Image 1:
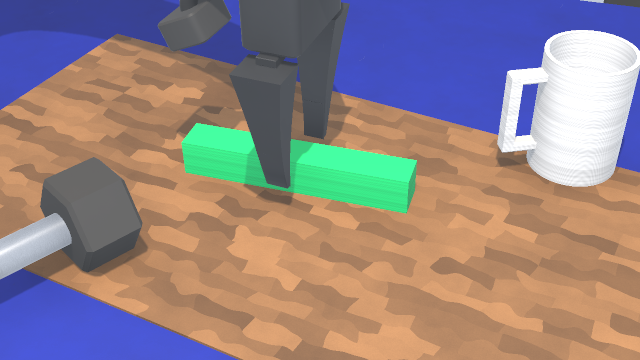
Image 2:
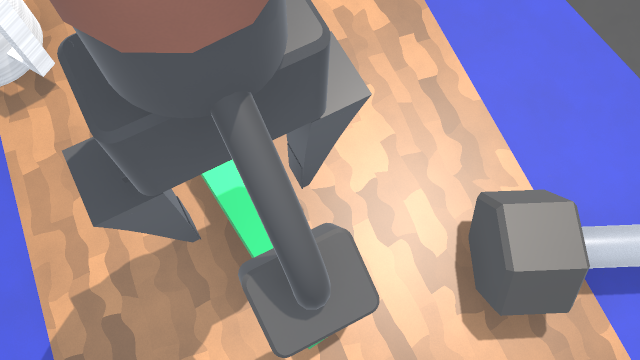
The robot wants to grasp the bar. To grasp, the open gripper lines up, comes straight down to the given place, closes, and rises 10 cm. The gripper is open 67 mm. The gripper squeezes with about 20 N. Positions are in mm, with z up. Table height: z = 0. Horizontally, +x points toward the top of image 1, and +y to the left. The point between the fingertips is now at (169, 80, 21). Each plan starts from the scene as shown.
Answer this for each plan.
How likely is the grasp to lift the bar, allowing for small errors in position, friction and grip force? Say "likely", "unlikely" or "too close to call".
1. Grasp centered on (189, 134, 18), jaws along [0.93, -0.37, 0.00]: likely
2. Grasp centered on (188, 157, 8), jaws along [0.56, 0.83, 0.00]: unlikely
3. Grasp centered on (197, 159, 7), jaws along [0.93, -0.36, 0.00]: likely
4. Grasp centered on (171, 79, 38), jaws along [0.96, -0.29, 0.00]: unlikely
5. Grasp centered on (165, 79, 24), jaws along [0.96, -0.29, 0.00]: likely
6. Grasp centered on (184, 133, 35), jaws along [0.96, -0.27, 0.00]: unlikely
